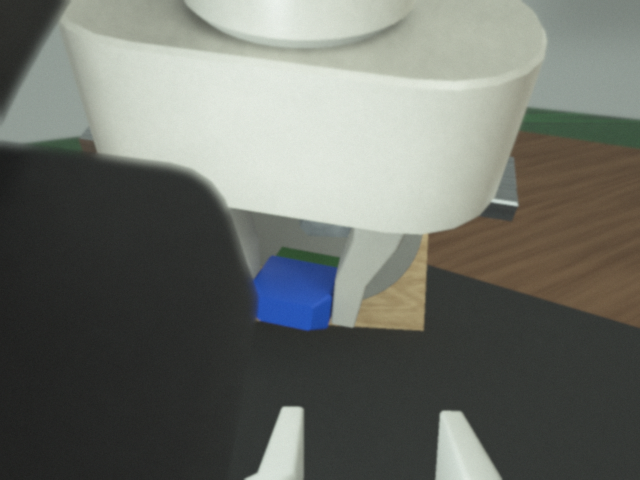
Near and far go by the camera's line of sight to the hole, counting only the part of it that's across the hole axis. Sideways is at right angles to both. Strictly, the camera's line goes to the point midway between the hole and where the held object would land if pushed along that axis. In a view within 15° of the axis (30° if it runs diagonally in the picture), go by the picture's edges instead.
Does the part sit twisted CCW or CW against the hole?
It sits twisted 8° CW.
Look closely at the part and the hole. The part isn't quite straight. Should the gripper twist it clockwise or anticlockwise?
anticlockwise
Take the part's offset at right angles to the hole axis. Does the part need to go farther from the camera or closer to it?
Closer to the camera, by 5.8 mm.
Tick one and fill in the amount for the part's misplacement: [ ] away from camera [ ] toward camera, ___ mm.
Away from camera, 5.8 mm
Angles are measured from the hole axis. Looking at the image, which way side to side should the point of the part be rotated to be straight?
Left
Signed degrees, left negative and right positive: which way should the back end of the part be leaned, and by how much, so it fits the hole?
+2°
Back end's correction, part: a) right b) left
a
